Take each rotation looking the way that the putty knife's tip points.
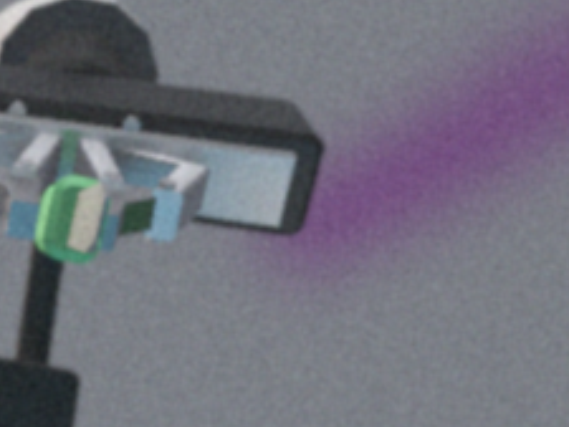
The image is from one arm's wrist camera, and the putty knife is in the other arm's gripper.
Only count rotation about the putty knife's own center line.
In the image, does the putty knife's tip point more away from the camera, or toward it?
Toward
